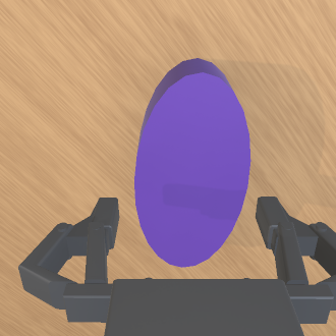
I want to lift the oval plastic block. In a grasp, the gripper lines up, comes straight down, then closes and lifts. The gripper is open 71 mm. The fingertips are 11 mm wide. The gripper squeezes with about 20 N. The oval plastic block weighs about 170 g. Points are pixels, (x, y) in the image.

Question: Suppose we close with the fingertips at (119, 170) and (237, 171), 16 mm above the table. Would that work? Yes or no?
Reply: No
